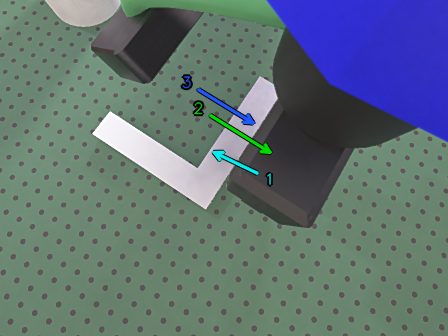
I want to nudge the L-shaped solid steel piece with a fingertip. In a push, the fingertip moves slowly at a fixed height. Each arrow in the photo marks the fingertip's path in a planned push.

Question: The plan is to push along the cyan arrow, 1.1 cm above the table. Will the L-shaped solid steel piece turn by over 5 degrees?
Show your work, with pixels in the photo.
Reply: The push goes from (257, 173) to (214, 152).
In the photo, it goes mostly left.
The center of mass is at (197, 146).
The push's line passes through the center of mass.
Pushing left, through the center of mass, slides it with almost no turn.
Answer: No.
